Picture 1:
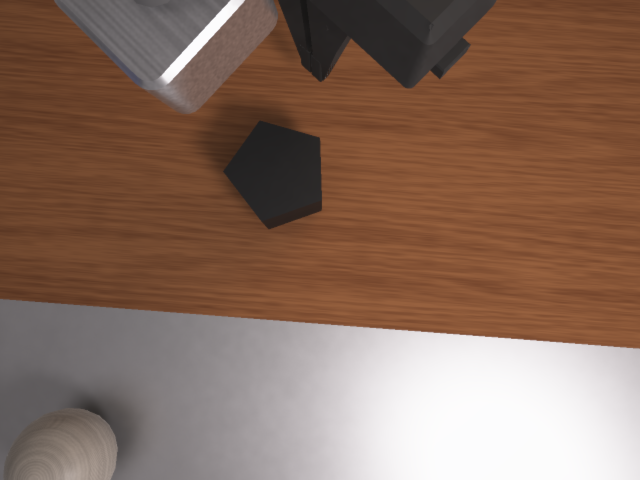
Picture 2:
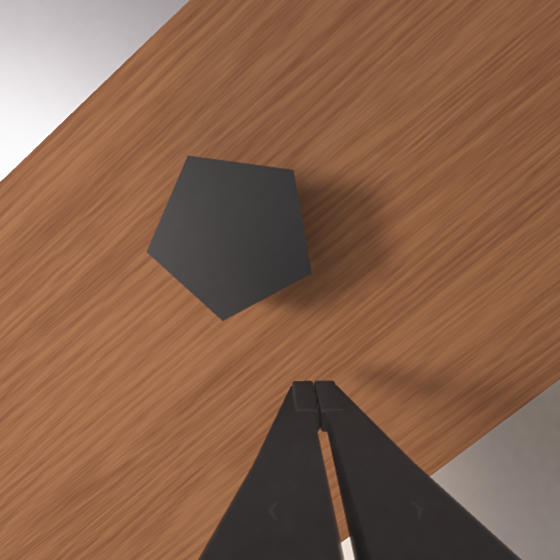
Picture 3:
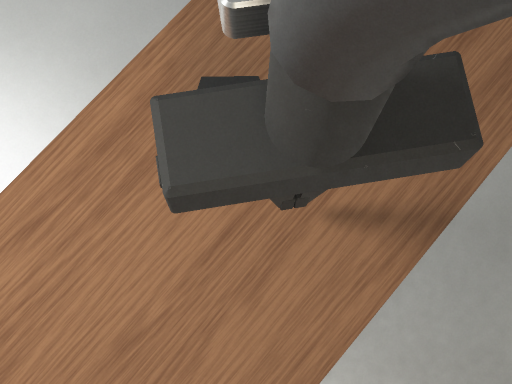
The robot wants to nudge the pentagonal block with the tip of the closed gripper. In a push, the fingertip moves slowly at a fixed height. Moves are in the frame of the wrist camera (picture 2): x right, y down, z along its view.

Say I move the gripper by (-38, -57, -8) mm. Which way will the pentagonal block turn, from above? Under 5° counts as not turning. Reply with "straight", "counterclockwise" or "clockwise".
clockwise
